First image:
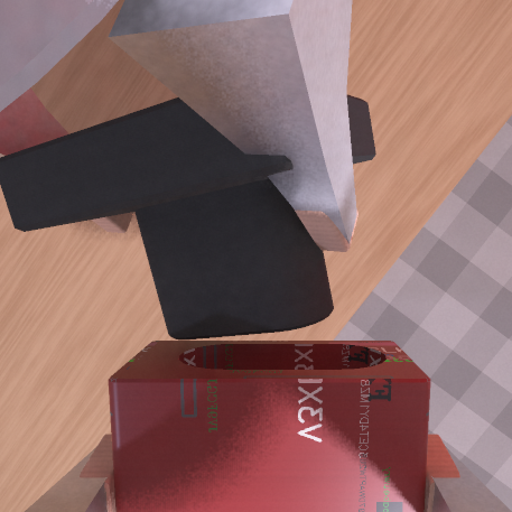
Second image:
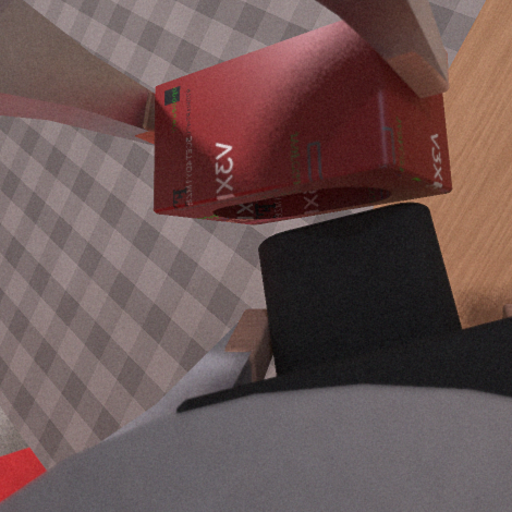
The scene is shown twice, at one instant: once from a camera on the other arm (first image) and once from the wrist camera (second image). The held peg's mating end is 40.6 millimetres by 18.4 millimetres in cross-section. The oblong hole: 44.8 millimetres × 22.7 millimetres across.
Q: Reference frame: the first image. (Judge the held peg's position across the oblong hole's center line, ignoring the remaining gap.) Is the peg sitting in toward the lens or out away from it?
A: out

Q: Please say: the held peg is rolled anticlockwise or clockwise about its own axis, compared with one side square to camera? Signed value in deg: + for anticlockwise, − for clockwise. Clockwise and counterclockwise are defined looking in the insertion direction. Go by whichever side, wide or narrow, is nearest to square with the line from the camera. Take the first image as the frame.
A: -30

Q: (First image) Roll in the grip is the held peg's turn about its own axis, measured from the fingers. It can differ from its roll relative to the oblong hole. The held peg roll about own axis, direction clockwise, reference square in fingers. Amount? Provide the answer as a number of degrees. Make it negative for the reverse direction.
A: -4

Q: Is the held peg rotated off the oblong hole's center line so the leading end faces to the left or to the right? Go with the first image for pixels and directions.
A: right

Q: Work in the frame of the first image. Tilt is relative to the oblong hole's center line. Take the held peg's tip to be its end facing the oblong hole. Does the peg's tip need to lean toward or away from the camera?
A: It needs to lean toward the camera.

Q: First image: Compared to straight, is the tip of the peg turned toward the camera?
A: No

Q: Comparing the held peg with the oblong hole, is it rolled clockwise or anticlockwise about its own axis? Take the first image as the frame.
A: clockwise

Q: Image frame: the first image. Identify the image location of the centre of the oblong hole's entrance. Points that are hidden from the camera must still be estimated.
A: [282, 355]

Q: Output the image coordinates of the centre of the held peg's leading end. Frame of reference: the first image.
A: [248, 323]

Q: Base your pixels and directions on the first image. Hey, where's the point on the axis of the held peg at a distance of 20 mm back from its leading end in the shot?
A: [228, 237]

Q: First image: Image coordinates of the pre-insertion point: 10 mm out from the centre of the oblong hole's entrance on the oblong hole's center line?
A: [282, 309]

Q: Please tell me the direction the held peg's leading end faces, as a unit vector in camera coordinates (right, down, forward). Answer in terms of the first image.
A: [0.21, 0.95, 0.23]

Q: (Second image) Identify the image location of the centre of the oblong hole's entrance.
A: [300, 205]

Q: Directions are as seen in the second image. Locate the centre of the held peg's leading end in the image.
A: [344, 227]

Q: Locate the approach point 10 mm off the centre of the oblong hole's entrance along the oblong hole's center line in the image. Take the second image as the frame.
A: [302, 248]

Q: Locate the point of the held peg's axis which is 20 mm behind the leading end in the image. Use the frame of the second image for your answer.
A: [362, 312]

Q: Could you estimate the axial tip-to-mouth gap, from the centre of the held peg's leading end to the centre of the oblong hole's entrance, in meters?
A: 0.0058

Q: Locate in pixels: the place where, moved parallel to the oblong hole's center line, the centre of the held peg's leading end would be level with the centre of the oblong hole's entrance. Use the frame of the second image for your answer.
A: [343, 203]

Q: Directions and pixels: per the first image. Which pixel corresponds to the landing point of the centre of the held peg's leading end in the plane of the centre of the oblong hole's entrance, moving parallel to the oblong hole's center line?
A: [249, 348]
